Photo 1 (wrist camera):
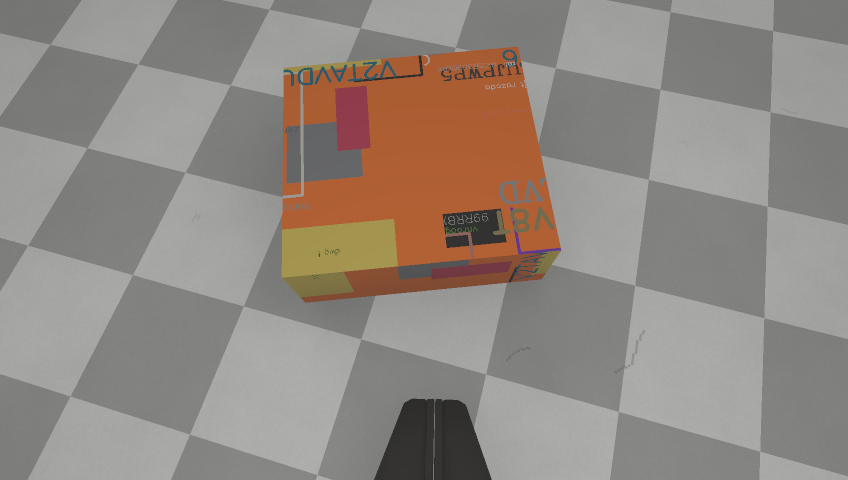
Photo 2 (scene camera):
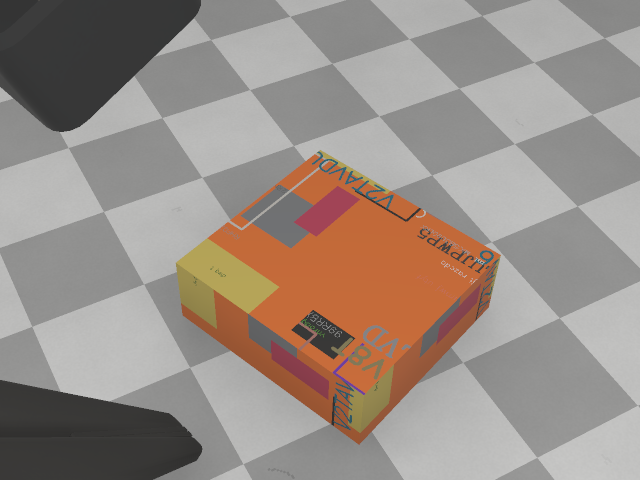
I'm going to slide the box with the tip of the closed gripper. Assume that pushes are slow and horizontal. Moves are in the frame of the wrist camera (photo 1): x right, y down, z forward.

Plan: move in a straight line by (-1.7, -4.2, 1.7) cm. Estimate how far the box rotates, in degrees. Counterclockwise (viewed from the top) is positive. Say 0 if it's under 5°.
-13

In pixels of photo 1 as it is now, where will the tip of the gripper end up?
(374, 241)

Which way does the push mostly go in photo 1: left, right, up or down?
up

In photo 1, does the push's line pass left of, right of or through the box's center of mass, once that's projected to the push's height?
Left of it
